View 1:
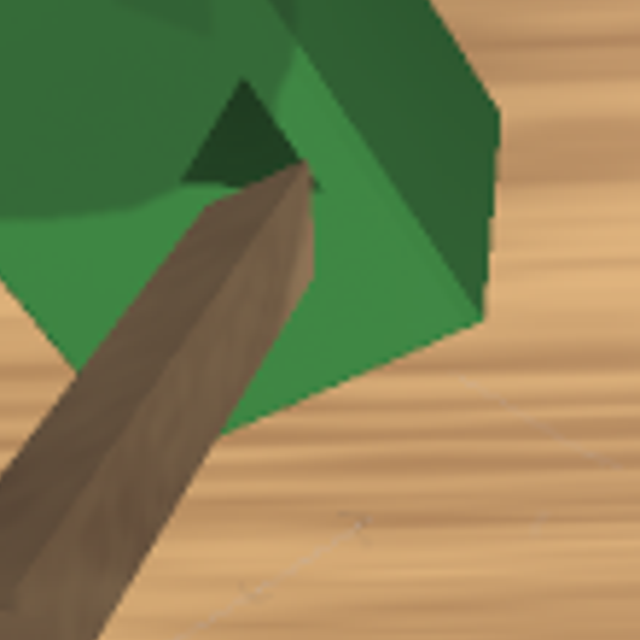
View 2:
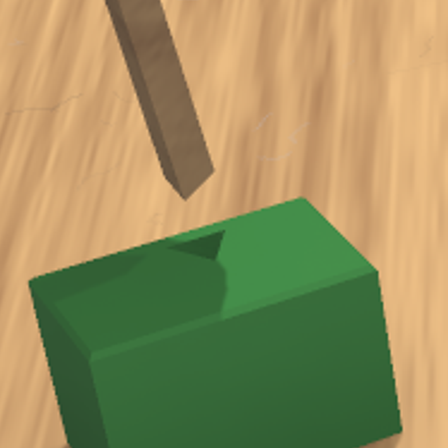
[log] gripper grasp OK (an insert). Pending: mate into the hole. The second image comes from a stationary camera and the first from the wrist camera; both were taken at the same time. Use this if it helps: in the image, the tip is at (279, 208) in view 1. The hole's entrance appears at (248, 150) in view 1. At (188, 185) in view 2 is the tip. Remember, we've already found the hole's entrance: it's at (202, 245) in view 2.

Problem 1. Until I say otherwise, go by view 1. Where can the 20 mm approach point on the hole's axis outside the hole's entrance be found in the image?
(202, 281)
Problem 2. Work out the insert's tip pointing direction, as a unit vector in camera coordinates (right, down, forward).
[0.19, -0.40, 0.90]
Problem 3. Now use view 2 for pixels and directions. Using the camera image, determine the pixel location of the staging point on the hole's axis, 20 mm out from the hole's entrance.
(185, 159)
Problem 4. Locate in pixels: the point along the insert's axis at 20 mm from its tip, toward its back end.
(162, 106)
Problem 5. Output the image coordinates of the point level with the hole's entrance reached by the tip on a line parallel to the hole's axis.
(198, 235)
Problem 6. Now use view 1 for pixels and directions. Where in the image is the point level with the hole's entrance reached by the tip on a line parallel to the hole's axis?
(300, 137)
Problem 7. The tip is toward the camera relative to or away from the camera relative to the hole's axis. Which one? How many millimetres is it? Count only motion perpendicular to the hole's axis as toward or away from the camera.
2.9 mm toward
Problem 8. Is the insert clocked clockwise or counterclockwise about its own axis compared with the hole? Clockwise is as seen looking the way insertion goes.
clockwise
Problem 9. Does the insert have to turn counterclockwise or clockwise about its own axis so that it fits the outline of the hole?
counterclockwise
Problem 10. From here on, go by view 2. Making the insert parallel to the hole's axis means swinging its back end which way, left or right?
right
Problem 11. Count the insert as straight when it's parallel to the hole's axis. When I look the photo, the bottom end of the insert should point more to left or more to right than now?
left
